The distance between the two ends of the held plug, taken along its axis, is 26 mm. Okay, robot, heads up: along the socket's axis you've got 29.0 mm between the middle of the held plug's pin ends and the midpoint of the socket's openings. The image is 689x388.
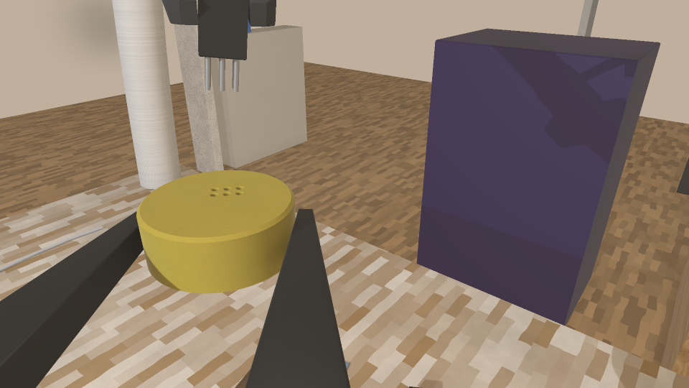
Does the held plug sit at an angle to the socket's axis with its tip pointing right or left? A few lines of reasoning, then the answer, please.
Tip at (221, 89)
20 mm back along its center line: (222, 7)
If it were straight, that would be at (212, 6)
The difference has a component of 9.9 px right
At about 4.24 px/mm, that's 9.9 / 4.24 = 2.3 mm
Its rear end leans asin(2.3 / 20) = 7° that way, so its tip points left
Answer: Left
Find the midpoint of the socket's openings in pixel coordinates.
(227, 191)
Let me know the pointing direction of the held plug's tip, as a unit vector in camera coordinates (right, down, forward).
[-0.13, 0.90, 0.41]
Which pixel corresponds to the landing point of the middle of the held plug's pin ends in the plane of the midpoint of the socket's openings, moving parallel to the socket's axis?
(232, 188)
